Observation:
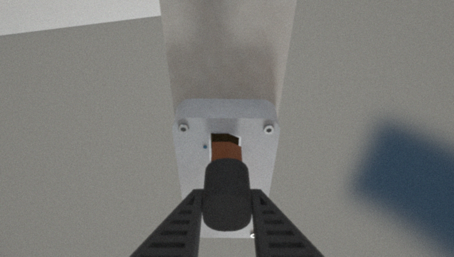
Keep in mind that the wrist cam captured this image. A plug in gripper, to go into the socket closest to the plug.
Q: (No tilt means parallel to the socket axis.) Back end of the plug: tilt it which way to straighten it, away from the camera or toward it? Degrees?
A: Away from the camera, 6°

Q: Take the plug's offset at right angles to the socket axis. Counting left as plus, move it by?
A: 0.9 mm

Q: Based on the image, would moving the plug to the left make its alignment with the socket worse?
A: No

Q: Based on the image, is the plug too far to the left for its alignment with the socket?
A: No
